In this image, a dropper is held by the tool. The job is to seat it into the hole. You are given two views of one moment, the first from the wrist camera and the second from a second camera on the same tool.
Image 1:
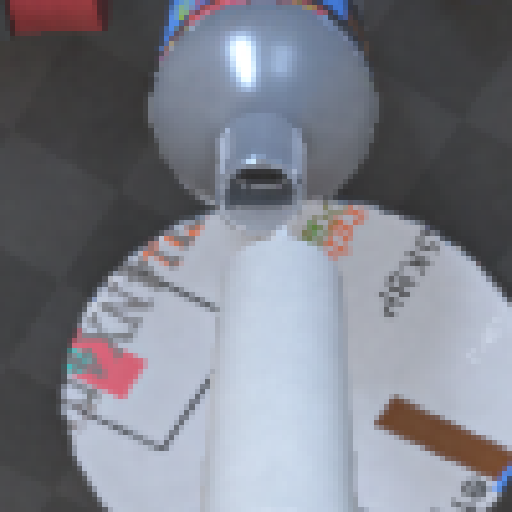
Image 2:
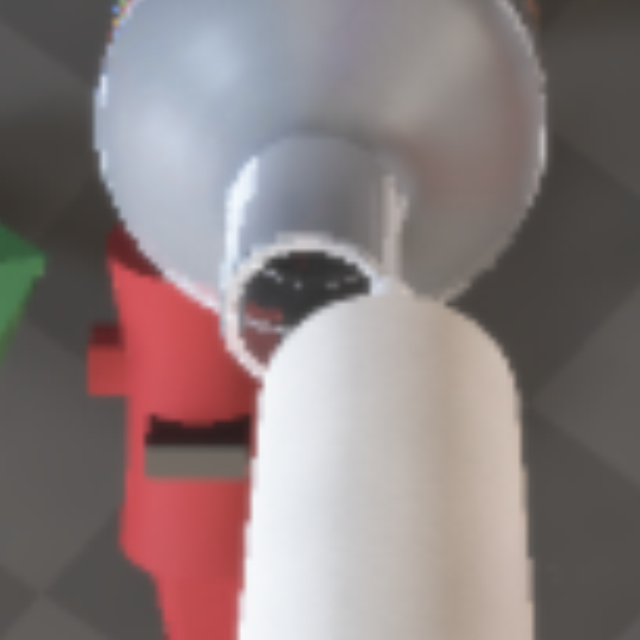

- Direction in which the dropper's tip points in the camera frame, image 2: [0.05, -0.34, 0.94]
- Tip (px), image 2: (390, 286)
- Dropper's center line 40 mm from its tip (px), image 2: (387, 555)
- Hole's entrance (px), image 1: (260, 198)
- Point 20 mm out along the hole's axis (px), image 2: (299, 439)

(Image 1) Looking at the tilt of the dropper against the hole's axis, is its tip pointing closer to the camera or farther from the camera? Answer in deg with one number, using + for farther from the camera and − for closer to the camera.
0
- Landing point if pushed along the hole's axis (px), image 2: (390, 285)
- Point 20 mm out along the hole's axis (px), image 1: (257, 255)
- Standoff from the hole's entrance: 0.03 cm

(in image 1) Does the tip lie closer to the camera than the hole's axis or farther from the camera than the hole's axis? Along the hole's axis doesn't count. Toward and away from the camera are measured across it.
Farther
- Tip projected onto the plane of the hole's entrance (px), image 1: (281, 233)
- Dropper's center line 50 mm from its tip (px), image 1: (280, 400)

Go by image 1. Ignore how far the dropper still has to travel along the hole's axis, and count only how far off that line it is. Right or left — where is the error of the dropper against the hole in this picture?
Right

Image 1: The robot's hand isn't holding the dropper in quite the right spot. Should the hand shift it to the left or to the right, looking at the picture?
It should shift it to the left.
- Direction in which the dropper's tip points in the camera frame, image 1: [0.05, -0.34, 0.94]
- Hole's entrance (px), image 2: (308, 315)
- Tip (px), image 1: (281, 234)

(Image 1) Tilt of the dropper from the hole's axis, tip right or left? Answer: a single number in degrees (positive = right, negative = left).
0

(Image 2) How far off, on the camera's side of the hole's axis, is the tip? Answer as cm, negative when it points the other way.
+0.31
